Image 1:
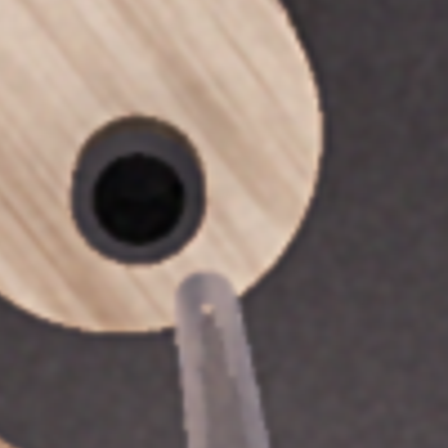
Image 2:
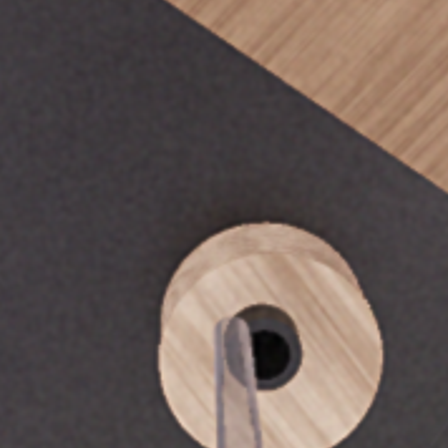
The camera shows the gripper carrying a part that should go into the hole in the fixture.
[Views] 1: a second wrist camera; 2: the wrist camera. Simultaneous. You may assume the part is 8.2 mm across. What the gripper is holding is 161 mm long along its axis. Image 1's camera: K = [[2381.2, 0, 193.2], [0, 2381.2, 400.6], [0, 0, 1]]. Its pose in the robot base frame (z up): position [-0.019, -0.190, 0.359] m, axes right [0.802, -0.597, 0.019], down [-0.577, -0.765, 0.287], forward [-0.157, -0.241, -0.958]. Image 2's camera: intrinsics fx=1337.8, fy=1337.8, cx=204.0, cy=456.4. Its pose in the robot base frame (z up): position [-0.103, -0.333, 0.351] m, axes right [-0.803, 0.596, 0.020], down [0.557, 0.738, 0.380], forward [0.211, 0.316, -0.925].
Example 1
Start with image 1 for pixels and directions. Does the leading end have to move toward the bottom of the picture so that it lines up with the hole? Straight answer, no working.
No
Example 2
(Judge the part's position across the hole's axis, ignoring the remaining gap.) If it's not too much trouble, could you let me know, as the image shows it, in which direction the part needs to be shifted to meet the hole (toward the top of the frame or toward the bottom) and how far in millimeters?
Toward the top of the frame, 10 mm
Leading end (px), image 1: (205, 301)
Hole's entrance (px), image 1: (138, 199)
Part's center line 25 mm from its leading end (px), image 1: (213, 353)
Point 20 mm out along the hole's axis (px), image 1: (137, 232)
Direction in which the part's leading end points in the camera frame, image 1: [-0.03, -0.29, 0.96]
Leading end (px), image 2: (231, 334)
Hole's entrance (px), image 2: (264, 355)
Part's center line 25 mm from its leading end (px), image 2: (233, 369)
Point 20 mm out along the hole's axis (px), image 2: (269, 382)
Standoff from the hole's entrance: 15 mm
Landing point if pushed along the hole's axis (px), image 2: (228, 314)
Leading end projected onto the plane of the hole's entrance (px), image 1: (203, 273)
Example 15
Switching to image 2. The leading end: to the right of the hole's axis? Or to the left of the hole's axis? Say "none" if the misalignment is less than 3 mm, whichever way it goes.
Left
